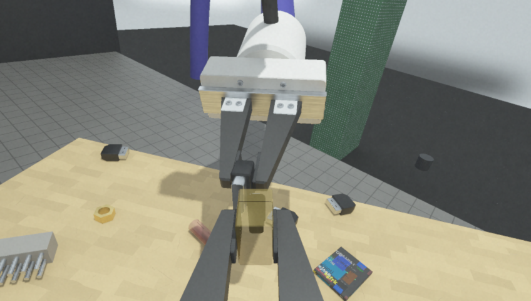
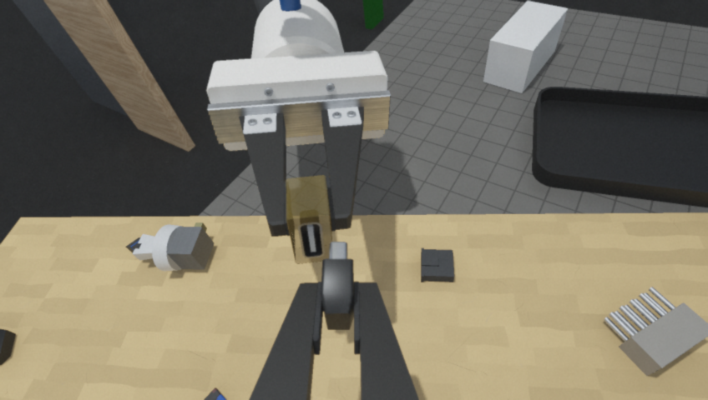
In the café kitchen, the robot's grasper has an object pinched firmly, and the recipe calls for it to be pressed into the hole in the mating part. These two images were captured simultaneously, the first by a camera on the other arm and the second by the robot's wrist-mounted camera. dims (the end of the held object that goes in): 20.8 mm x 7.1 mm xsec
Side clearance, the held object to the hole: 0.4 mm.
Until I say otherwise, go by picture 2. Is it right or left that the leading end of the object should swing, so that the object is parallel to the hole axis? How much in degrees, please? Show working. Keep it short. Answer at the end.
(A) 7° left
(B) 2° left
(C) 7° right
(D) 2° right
Leading end at [339, 254]
20 mm back along its center line: [338, 300]
If it were straight, that would be at [344, 297]
The difference has a component of 6.6 px left
At about 2.65 px/mm, that's 6.6 / 2.65 = 2.5 mm
Its tail end leans asin(2.5 / 20) = 7° that way, so its leading end points right
Final answer: A

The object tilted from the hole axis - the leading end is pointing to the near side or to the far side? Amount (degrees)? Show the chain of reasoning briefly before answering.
If it were straight, the object would be seen about 53° from end-on
It's seen about 61° from end-on
Its tail end leans 61 - 53 = 8° to the far side, so its leading end points to the near side
Final answer: 8° to the near side

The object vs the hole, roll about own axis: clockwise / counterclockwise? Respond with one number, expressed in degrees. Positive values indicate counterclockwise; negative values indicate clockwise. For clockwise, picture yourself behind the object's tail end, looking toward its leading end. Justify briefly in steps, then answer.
Across its leading end, its midline runs from [330, 254] to [348, 254]
Matched to the hole, that would run from [330, 254] to [348, 254]
So it's rolled about 0°
Final answer: 0

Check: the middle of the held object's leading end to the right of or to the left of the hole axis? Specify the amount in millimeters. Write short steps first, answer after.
Leading end at [339, 254], hole at [311, 241]
Gap along the axis ≈ 8.0 mm
Pushed straight in, it lands at [337, 239]
Its miss has a component of 25.7 px right
Scale that way ≈ 2.37 px/mm
Offset = 25.7 / 2.37 = 10.8 mm
Final answer: 10.8 mm right

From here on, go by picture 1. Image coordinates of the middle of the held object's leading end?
[237, 199]

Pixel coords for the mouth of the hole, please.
[256, 208]

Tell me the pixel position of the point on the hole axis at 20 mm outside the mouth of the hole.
[257, 183]

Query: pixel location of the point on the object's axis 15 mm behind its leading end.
[243, 183]

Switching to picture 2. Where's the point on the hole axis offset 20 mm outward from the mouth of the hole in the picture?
[314, 281]

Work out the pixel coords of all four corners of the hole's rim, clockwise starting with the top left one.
[299, 225], [319, 223], [322, 255], [305, 257]

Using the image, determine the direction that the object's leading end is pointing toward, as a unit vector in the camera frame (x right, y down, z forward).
[-0.01, -0.80, 0.59]

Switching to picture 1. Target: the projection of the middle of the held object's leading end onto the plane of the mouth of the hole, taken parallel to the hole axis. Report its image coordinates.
[236, 209]

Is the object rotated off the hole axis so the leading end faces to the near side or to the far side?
near side

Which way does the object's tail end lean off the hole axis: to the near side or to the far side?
far side
